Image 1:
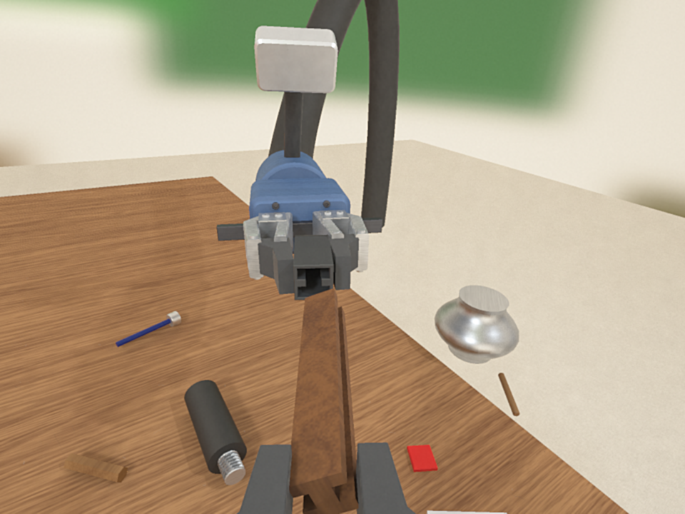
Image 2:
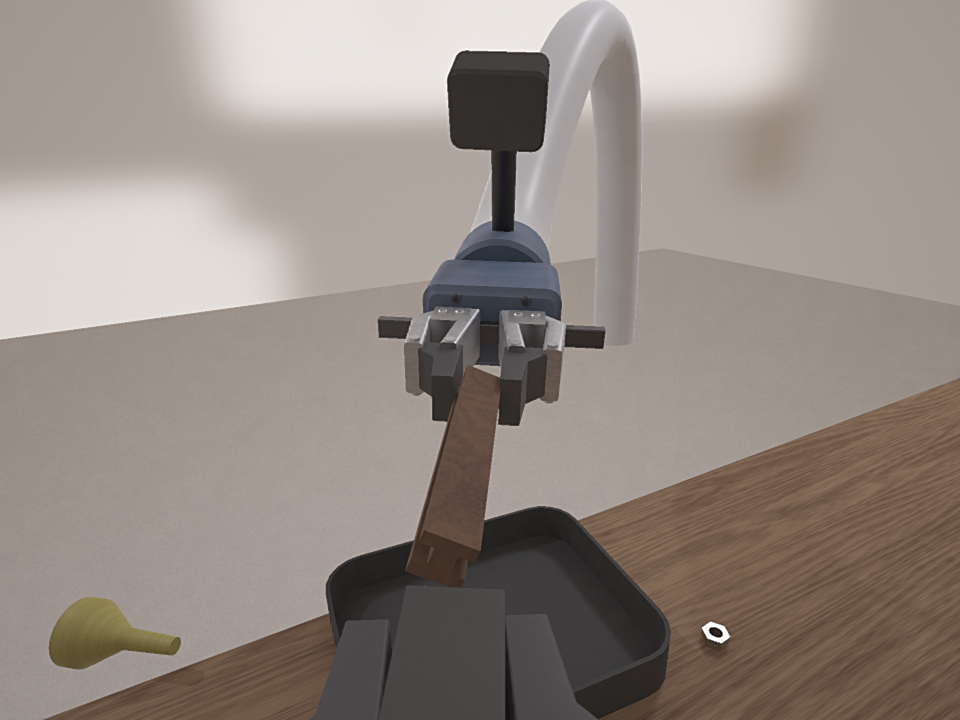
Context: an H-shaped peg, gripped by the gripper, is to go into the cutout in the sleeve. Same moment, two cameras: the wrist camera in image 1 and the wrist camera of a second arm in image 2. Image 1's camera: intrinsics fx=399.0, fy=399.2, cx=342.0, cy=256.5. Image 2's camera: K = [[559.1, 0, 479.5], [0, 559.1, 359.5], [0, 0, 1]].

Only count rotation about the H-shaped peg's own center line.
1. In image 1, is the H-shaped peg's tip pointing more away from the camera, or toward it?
away
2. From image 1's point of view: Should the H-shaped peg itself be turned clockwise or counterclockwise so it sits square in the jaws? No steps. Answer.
clockwise
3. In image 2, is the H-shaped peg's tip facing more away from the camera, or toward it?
toward
